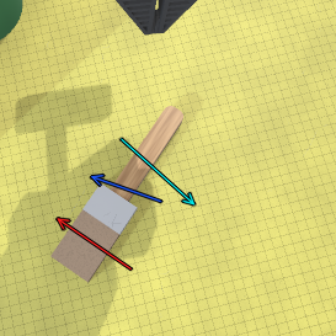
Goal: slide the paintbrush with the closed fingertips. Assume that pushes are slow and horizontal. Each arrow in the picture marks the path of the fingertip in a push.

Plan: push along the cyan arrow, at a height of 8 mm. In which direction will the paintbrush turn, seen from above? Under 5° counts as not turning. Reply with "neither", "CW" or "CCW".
CW
